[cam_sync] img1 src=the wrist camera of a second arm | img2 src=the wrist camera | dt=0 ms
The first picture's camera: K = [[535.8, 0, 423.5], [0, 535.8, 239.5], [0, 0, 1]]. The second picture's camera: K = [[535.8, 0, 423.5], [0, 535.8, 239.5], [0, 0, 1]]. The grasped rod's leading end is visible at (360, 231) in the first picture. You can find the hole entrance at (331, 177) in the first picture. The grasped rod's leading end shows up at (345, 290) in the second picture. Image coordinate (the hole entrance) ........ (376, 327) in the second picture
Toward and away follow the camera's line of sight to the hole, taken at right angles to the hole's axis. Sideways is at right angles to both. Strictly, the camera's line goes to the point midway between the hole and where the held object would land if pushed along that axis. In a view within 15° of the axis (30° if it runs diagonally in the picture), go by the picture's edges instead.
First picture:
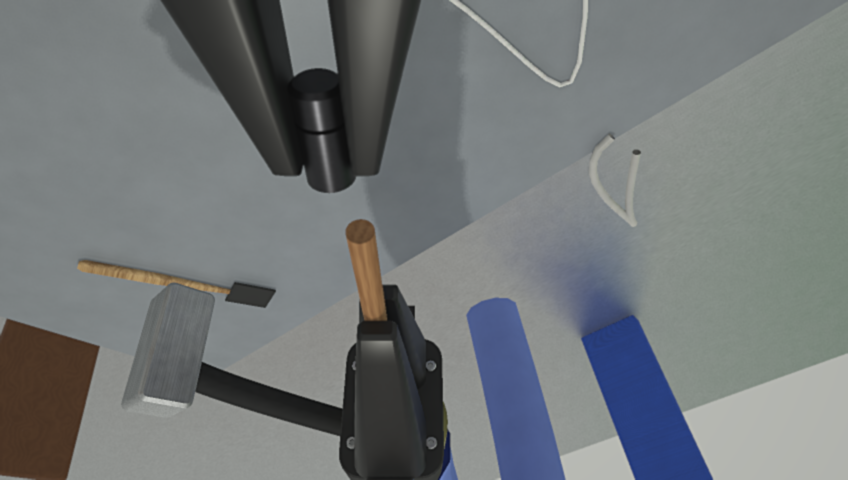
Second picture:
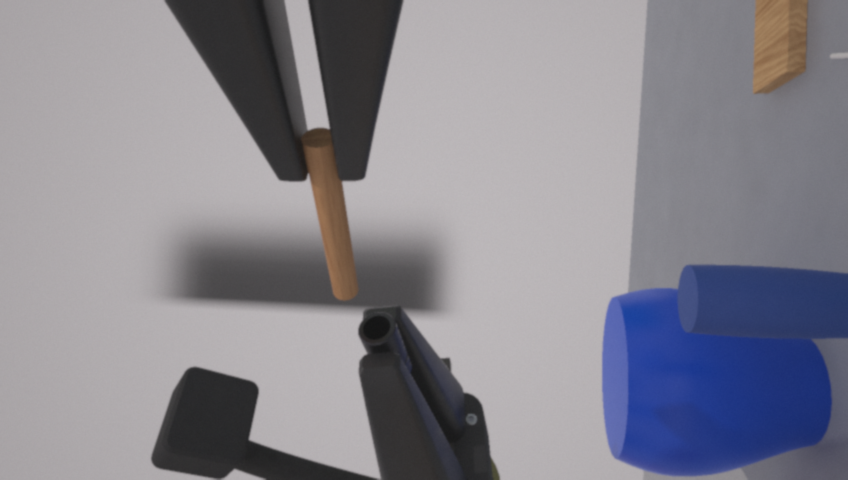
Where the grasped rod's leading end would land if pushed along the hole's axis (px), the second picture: (356, 312)
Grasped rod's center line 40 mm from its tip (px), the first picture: (373, 307)
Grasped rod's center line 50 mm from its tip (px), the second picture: (318, 138)
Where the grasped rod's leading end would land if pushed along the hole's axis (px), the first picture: (355, 197)
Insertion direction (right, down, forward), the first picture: [0.00, -0.67, -0.74]
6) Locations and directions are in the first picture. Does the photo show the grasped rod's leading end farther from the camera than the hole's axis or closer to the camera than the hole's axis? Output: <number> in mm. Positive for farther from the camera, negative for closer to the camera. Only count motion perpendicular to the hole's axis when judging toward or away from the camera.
-7.2
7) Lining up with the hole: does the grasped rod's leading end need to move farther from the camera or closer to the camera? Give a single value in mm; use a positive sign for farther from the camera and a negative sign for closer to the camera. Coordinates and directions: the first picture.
7.2
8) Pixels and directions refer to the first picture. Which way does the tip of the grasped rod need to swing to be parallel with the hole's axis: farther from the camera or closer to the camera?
Farther
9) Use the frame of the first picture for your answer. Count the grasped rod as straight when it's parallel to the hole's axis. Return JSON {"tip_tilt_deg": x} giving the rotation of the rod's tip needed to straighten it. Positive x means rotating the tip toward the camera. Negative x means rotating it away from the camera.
{"tip_tilt_deg": -9}
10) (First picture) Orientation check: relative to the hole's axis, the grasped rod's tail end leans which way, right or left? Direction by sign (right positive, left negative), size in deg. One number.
2
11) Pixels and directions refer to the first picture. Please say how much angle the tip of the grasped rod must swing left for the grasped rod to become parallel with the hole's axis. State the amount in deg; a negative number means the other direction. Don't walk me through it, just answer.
-2
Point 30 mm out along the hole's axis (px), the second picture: (346, 257)
